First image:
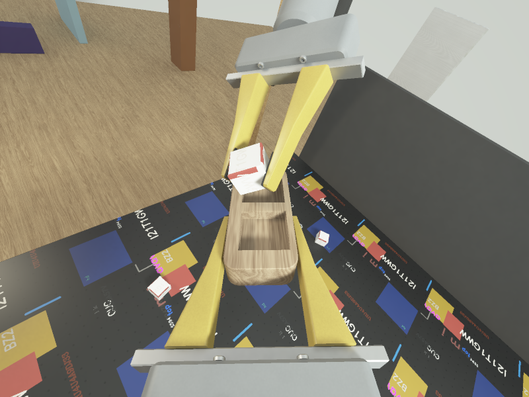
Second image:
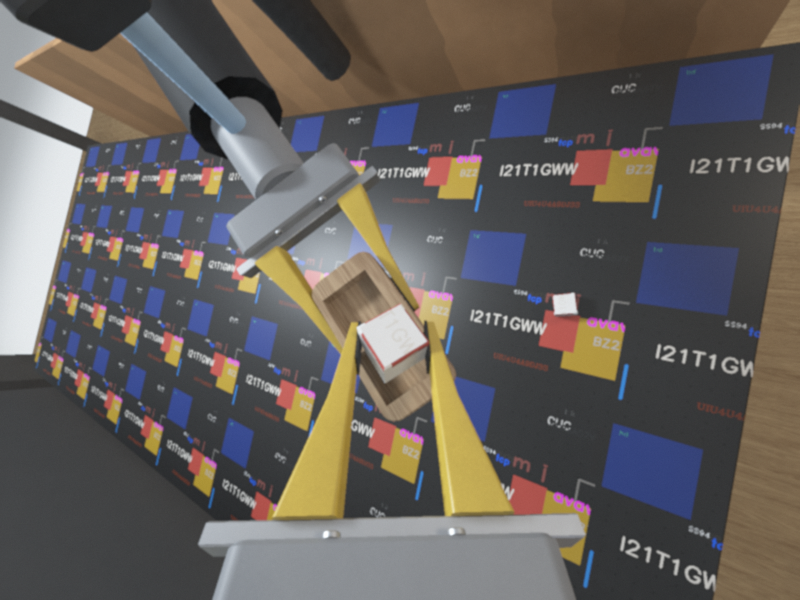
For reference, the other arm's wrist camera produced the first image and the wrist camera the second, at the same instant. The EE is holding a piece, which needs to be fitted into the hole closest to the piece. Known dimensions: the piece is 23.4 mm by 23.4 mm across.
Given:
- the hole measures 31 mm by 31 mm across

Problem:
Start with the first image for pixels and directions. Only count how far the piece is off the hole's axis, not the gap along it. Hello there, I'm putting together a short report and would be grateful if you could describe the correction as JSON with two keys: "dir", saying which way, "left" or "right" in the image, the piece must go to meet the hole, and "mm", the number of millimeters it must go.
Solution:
{"dir": "right", "mm": 4.9}

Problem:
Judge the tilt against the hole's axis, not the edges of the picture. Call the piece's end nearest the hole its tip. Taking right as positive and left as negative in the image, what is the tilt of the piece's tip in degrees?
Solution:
20°

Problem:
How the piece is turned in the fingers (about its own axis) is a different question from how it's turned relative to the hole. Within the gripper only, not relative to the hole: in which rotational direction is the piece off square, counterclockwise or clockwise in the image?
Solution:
Counterclockwise

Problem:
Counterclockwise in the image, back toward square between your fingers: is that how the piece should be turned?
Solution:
No

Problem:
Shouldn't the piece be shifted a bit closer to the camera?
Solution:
No

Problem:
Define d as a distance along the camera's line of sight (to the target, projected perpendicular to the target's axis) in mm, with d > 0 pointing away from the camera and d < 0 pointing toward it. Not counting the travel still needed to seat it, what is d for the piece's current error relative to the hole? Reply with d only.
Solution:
-3.5

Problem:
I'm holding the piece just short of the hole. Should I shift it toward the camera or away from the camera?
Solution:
I should shift it away from the camera.

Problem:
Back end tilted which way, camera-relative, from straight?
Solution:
Toward the camera.
